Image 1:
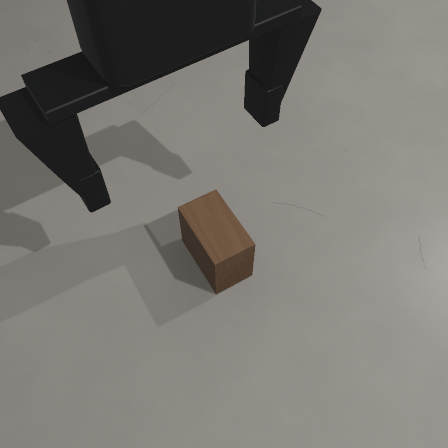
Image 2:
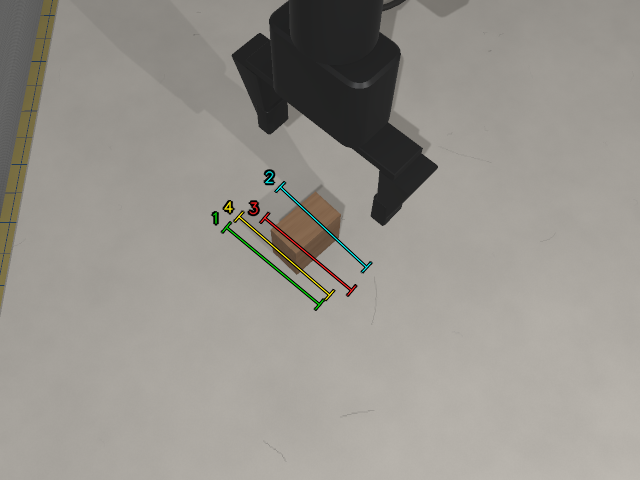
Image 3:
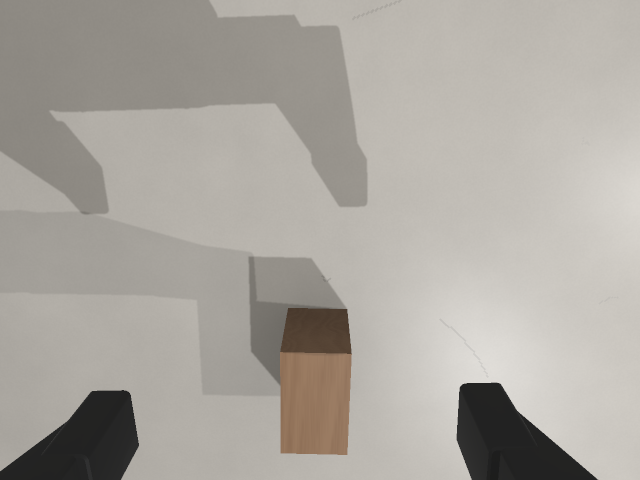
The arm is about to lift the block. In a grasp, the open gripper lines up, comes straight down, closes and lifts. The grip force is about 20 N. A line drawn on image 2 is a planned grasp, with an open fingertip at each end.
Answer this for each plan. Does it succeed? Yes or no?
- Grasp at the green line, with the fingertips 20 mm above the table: No
